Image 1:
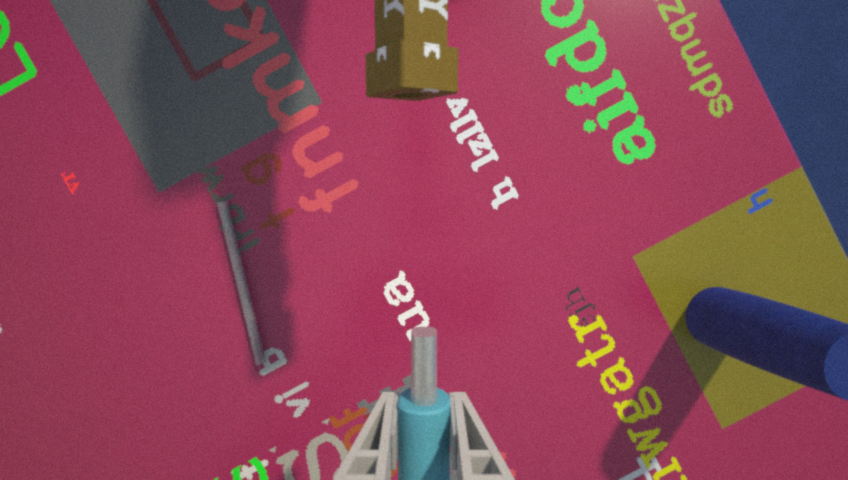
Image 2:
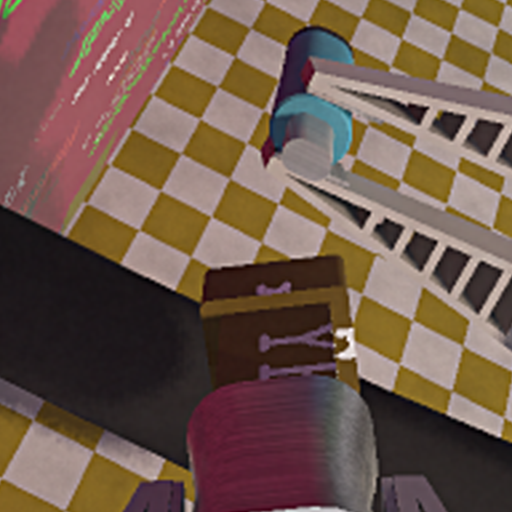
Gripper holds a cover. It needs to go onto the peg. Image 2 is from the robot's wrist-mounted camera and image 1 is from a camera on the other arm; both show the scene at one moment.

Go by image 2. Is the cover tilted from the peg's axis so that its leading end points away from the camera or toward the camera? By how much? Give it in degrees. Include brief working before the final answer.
If it were straight, the cover would be seen about 25° from end-on
It's seen about 27° from end-on
Its rear end leans 27 - 25 = 2° away from the camera, so its leading end points toward the camera
So: toward, 2 degrees

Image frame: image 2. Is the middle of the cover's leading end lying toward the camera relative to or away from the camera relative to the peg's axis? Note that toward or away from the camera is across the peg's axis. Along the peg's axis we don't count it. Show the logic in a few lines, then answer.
Image 2: leading end at [280, 314], peg at [306, 159]
Image 1: leading end at [410, 95], peg at [423, 331]
Let g be the gap along the axis, d the offset away from image 2's camera, and s the offset to the right in image 2
s ≈ -0.9 mm
In image 2 it looks 20.3 mm out along the axis: 0.31 g + 0.95 d + 0.01 s = 20.3
In image 1 it looks 54.6 mm out along the axis: 0.96 g - 0.1 d - 0.27 s = 54.6
Solving: g = 56.9 mm, d = 2.8 mm
So: away

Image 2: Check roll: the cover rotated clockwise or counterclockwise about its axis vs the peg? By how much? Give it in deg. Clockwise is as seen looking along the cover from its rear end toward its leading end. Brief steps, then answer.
Across its leading end, its midline runs from [211, 322] to [349, 306]
Matched to the peg, that would run from [217, 285] to [342, 342]
So it's rolled about 33° counterclockwise
So: counterclockwise, 33 degrees
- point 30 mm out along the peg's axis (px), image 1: [423, 210]
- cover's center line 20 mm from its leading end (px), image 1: [410, 4]
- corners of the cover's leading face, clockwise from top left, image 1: [364, 97], [402, 87], [459, 93], [417, 101]
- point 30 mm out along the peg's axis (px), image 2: [299, 220]
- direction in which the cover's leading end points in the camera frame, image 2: [-0.01, -0.25, 0.97]
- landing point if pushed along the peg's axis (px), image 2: [299, 175]
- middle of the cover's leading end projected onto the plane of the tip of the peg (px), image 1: [411, 331]

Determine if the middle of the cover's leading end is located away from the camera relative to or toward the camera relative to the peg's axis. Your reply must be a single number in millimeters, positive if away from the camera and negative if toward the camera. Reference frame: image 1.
-0.1
